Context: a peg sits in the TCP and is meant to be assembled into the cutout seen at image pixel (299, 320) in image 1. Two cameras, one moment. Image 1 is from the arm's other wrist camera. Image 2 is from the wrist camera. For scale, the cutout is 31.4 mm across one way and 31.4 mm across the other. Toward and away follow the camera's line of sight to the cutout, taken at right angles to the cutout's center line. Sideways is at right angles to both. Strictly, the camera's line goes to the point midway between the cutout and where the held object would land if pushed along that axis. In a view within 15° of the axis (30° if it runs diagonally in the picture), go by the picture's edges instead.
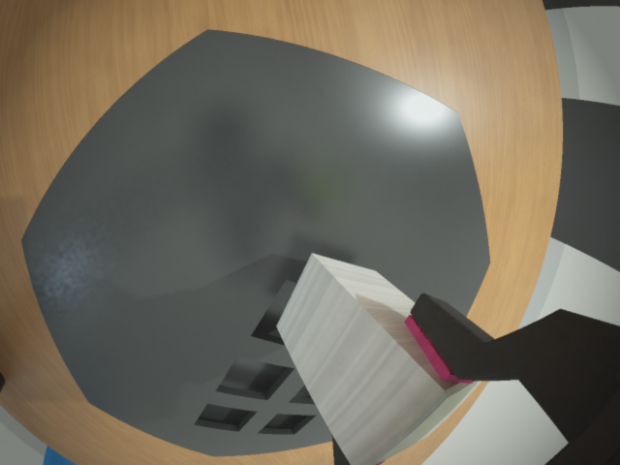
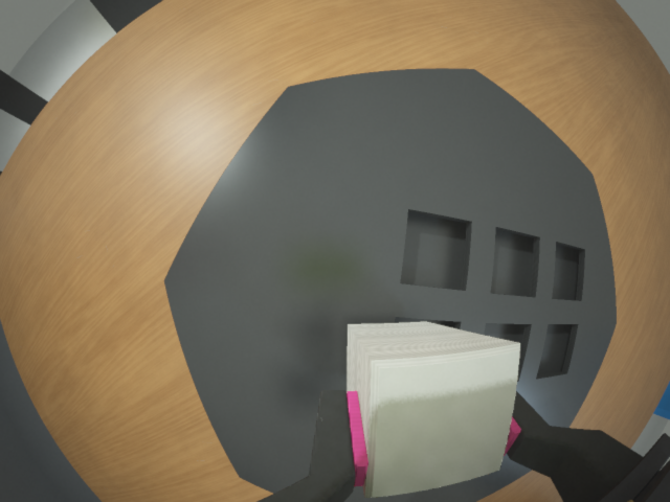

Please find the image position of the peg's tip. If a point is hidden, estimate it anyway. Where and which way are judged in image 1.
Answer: [326, 296]

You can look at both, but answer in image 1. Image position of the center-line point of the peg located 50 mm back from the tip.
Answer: [413, 399]

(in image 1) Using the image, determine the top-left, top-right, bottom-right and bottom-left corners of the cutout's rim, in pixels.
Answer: [286, 279], [345, 302], [309, 350], [250, 336]

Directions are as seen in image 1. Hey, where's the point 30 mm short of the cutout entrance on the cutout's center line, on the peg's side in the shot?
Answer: [323, 372]

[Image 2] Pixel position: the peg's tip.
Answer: [386, 361]

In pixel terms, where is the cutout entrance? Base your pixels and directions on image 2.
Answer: [423, 354]

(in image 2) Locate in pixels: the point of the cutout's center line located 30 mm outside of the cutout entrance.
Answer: [453, 380]

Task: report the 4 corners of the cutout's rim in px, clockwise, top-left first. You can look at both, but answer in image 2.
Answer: [395, 316], [461, 321], [447, 386], [382, 386]

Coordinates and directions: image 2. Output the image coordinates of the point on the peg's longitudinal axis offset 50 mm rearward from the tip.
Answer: [434, 413]

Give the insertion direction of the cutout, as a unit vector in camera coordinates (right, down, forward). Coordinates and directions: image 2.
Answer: [-0.03, 0.07, 1.00]

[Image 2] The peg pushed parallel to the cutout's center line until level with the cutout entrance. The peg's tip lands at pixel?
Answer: [382, 355]

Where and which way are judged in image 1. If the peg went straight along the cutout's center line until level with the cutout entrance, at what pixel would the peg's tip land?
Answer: [319, 285]

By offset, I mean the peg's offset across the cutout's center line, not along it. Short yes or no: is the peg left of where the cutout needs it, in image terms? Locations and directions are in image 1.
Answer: No

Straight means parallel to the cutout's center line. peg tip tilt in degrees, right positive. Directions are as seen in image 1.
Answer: -4

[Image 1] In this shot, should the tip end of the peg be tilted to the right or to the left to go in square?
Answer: It should be tilted to the right.

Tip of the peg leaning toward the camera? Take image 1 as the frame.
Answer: Yes

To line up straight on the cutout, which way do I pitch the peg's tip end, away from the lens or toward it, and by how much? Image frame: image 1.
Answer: Away from the lens, 4°

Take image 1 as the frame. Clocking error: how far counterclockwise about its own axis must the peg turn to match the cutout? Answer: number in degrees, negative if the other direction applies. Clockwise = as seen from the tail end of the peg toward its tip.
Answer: -7

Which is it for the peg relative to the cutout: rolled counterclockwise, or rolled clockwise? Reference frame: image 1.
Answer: counterclockwise

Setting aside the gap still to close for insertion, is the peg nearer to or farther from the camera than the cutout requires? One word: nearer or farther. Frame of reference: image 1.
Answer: nearer

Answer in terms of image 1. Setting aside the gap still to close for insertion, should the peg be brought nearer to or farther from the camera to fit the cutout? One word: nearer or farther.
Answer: farther
